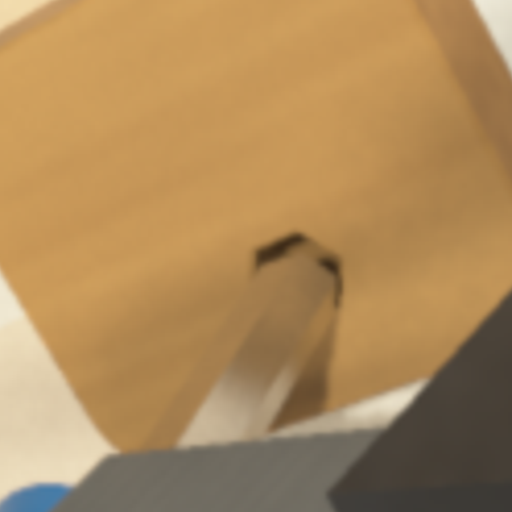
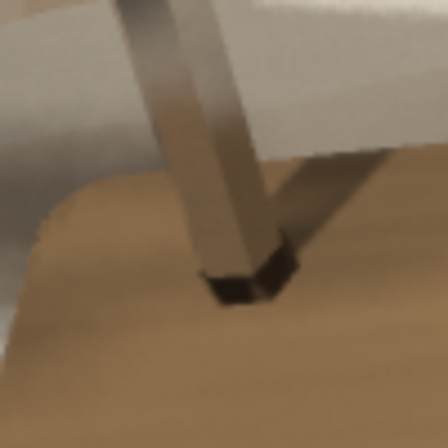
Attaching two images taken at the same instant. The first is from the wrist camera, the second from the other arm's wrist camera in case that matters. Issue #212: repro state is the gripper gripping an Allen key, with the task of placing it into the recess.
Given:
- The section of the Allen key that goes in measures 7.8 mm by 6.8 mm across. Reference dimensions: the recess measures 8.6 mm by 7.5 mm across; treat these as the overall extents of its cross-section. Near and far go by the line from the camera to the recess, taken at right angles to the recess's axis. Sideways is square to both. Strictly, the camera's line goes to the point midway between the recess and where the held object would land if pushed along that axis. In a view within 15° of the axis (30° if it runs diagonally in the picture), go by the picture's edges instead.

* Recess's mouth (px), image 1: [295, 278]
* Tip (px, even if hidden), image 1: [298, 289]
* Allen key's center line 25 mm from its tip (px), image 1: [210, 429]
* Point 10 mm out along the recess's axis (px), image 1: [260, 329]
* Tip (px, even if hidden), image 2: [238, 249]
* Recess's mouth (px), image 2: [251, 267]
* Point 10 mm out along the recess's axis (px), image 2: [228, 190]
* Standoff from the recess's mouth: 2.1 mm
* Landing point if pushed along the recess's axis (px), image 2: [243, 265]
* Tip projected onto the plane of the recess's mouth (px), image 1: [305, 278]
